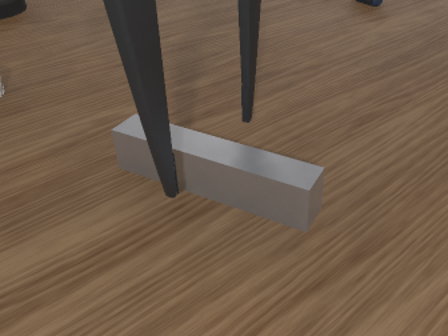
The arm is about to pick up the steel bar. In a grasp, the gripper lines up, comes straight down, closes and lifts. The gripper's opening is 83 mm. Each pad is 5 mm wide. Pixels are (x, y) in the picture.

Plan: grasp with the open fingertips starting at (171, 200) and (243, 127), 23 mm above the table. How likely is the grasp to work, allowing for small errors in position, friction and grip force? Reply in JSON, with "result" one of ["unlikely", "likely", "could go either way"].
{"result": "likely"}
